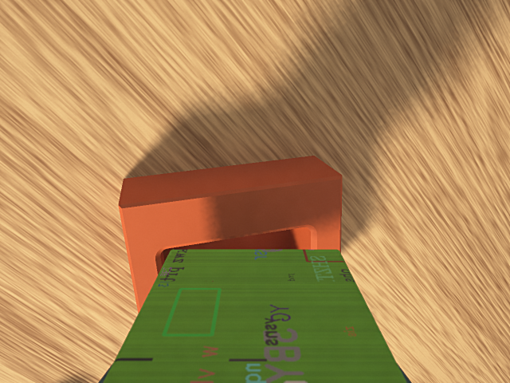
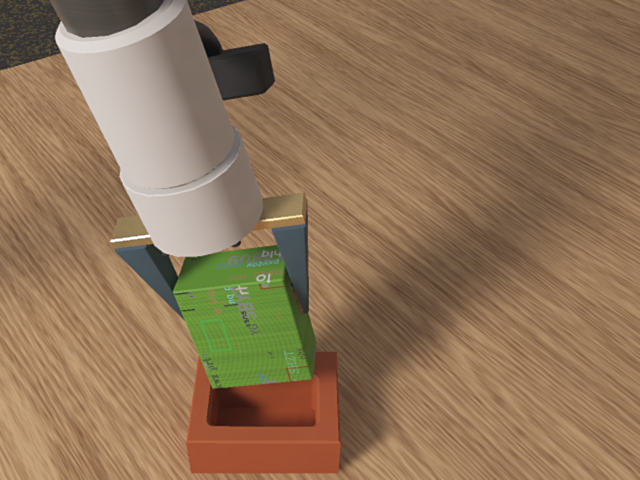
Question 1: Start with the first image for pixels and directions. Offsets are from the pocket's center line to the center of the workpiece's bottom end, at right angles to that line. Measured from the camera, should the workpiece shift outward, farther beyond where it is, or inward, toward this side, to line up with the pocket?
Outward

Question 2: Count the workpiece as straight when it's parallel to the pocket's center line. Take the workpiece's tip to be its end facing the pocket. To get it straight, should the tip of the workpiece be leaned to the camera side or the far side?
Lean it 9° to the camera side.

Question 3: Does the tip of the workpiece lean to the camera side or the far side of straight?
It leans to the far side, by 9°.

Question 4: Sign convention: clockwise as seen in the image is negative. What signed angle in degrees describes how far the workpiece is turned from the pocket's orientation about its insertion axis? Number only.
-4

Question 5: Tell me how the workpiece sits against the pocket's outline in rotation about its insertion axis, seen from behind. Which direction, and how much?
Clockwise, 4 degrees

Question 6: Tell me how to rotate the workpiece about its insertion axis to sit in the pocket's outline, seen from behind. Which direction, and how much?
Counterclockwise, 4 degrees

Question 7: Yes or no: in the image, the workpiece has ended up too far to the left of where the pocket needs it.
No

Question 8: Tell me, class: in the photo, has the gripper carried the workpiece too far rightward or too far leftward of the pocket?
It has carried it too far rightward.

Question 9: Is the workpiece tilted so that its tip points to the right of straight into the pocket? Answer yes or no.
yes
